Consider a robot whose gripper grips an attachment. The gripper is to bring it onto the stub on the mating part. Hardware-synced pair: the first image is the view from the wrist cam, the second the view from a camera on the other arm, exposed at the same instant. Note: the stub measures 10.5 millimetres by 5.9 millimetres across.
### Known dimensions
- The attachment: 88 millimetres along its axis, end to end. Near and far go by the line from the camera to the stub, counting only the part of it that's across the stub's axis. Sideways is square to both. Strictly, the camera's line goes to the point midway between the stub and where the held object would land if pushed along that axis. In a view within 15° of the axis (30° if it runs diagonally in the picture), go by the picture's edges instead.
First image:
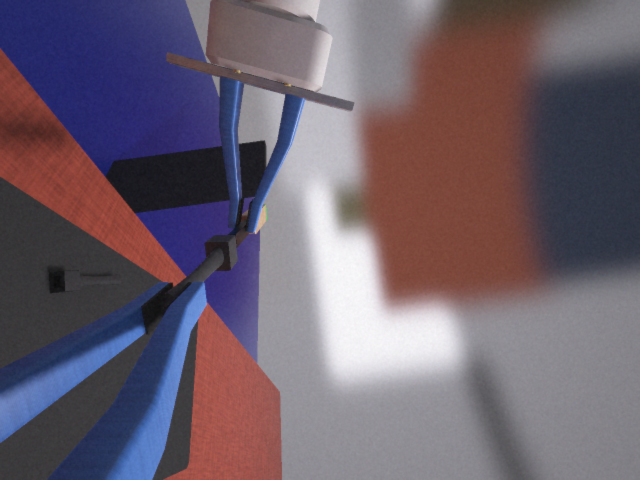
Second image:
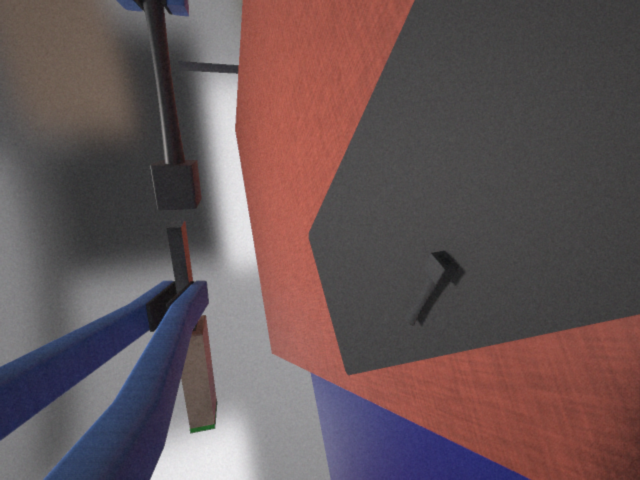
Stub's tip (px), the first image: [232, 241]
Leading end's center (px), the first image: [225, 248]
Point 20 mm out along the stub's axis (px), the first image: [224, 249]
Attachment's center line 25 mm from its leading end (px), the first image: [214, 259]
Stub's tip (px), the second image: [176, 223]
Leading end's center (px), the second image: [181, 204]
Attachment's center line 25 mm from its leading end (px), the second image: [173, 146]
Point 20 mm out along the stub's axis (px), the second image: [169, 179]
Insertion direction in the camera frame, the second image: [-0.03, 0.94, 0.35]
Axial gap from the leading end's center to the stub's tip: 8.3 mm
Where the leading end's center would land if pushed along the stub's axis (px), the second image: [183, 221]
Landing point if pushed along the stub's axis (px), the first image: [229, 245]

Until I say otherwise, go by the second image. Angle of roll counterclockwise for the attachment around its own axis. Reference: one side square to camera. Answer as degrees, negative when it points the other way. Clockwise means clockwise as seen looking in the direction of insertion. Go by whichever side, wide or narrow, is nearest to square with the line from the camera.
-11

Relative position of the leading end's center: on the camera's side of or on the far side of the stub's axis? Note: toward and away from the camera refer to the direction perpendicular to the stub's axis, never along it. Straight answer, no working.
Far side

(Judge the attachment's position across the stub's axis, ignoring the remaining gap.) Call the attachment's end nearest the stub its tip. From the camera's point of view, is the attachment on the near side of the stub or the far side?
The far side.
